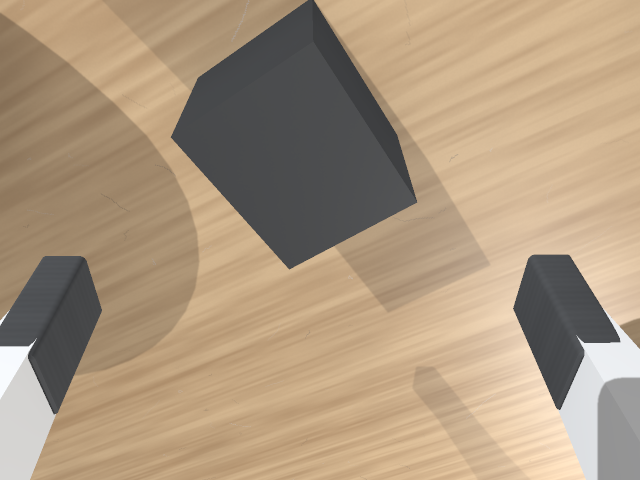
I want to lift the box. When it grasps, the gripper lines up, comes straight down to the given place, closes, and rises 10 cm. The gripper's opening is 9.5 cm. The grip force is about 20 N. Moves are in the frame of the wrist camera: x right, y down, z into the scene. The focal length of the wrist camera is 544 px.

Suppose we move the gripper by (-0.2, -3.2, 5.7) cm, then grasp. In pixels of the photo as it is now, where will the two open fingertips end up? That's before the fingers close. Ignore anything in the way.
(160, 173) and (449, 173)

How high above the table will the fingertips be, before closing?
5.9 cm

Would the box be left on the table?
Yes

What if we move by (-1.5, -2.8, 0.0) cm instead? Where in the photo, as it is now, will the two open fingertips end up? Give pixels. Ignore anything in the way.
(27, 158) and (453, 158)
